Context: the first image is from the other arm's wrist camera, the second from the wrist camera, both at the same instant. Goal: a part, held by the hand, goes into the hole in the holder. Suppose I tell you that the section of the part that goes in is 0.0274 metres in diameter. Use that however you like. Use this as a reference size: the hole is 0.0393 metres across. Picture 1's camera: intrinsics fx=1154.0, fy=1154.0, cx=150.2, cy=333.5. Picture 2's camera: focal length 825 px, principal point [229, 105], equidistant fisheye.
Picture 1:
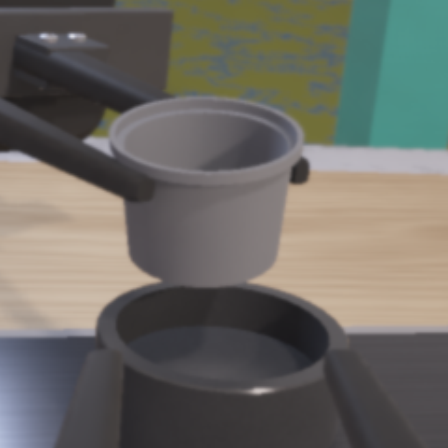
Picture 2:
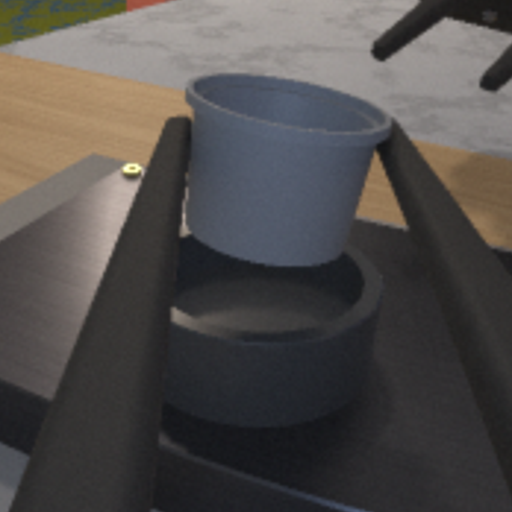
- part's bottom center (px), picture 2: [265, 229]
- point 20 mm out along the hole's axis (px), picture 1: [232, 226]
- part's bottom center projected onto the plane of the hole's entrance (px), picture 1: [197, 312]
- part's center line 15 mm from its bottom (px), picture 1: [204, 174]

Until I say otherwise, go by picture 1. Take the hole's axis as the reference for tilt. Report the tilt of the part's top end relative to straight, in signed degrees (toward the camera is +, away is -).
+7°

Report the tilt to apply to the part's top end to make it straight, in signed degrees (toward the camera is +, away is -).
-7°
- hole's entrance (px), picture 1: [222, 328]
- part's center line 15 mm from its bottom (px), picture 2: [281, 146]
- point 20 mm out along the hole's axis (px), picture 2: [265, 173]
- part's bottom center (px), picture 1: [202, 249]

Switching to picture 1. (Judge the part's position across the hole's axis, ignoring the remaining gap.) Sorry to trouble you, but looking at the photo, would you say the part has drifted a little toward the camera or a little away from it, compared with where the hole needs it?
away

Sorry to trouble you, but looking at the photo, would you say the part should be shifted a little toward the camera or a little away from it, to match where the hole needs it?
toward
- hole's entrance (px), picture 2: [257, 272]

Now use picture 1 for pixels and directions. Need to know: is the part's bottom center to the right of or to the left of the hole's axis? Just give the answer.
left

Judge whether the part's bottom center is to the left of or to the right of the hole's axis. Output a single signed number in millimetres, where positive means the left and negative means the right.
5
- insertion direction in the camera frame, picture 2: [-0.05, 0.95, 0.31]
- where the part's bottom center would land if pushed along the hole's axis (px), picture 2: [260, 294]
